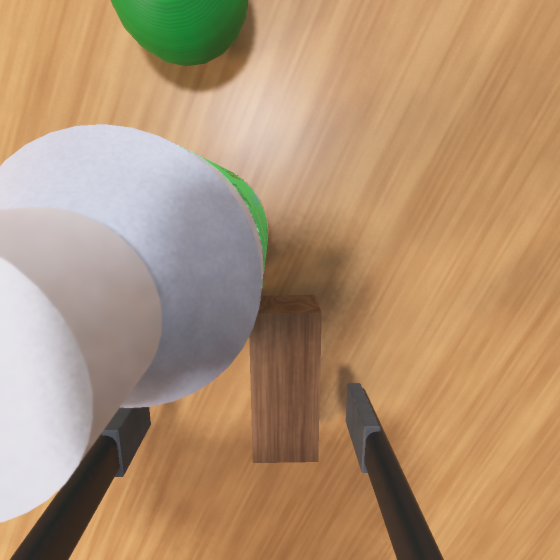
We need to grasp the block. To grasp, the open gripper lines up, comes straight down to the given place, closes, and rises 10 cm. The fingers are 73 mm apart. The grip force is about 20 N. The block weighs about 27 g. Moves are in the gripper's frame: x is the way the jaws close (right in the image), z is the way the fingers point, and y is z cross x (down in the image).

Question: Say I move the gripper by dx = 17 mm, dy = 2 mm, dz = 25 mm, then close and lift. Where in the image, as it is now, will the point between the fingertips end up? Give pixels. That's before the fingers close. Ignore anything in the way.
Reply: (291, 375)

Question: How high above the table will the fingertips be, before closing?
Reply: 10 mm

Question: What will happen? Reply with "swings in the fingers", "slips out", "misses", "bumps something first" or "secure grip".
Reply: secure grip

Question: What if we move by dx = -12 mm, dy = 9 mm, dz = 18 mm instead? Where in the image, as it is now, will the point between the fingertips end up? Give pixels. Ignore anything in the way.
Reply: (224, 398)

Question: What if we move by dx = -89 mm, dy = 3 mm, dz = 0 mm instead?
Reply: (7, 414)
